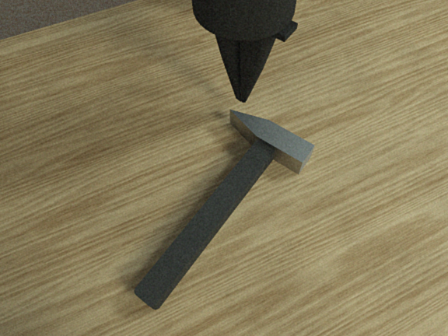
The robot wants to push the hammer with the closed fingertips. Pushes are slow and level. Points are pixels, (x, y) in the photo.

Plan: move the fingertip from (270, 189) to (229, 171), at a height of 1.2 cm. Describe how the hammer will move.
It slides, and turns clockwise by about 30° (seen from above).
